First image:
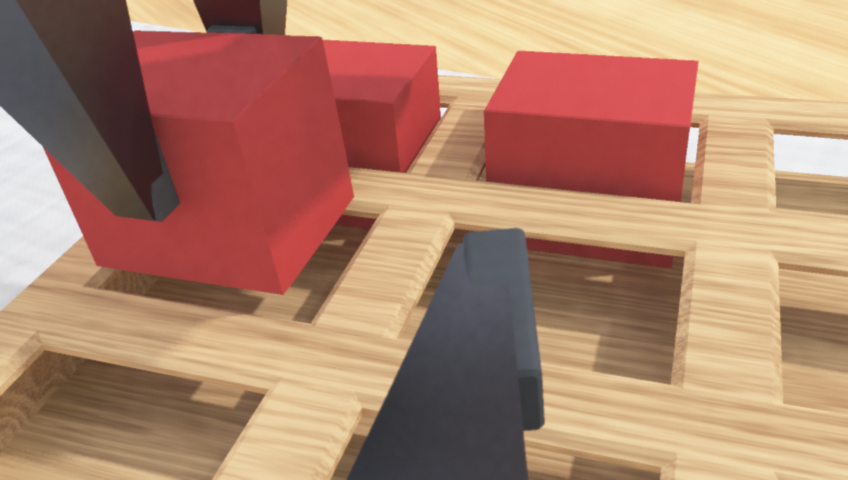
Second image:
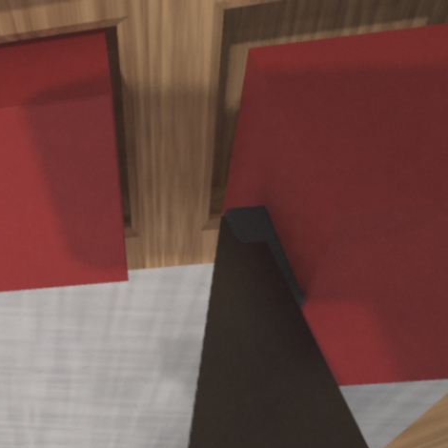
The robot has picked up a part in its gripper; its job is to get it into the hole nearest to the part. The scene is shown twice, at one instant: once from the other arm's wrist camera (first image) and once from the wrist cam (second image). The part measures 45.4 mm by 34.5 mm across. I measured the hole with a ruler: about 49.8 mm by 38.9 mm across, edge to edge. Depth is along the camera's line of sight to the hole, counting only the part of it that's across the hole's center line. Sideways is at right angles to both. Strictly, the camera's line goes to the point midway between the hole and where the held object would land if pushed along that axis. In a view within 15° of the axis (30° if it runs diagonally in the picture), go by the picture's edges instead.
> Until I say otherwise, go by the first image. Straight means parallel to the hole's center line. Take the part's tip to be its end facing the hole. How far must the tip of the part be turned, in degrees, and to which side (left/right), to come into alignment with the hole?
3 degrees, left
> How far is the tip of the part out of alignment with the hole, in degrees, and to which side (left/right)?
3 degrees, right
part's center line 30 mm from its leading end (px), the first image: (190, 109)
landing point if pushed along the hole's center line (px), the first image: (232, 242)
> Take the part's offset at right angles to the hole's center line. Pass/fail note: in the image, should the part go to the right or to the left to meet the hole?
To the right
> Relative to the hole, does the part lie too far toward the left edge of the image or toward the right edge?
It lies too far toward the left edge.
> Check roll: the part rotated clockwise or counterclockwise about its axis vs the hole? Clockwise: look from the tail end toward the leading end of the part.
clockwise
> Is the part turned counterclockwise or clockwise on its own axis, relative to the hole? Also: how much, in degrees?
clockwise, 2°
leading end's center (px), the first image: (229, 231)
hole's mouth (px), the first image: (243, 243)
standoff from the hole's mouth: 2.9 mm
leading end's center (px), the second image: (322, 144)
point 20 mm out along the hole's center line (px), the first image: (223, 165)
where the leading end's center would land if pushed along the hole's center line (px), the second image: (317, 135)
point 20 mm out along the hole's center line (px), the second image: (361, 192)
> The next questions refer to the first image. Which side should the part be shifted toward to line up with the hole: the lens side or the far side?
the lens side
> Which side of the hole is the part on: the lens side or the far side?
the far side
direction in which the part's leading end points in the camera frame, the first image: [0.12, 0.80, 0.59]
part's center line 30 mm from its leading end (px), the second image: (393, 265)
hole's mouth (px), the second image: (320, 123)
